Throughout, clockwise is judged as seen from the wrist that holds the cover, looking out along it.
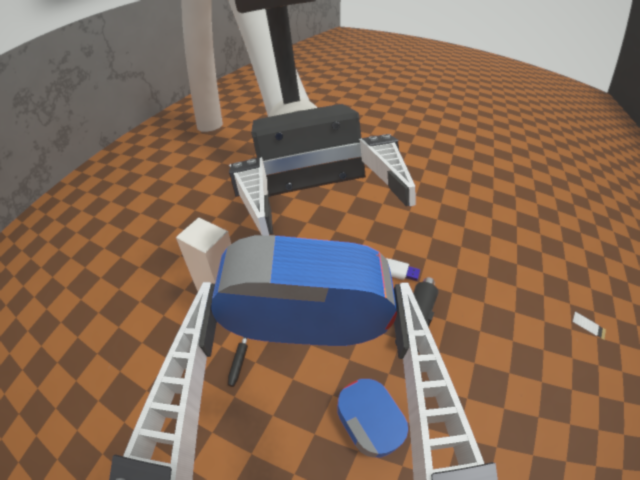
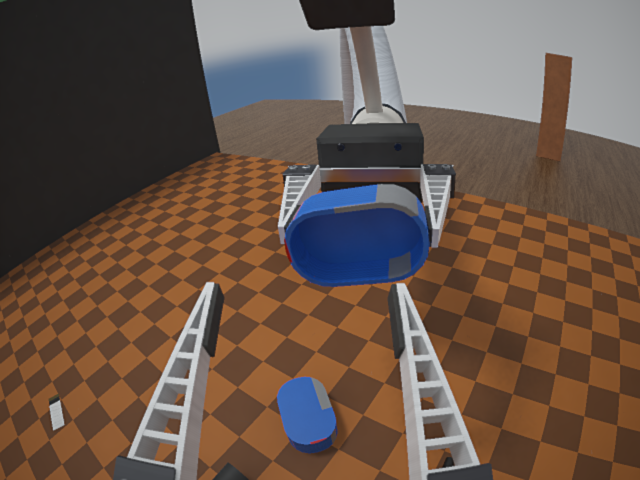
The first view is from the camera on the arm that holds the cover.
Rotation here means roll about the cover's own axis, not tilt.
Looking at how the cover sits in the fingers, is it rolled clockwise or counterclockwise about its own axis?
Clockwise
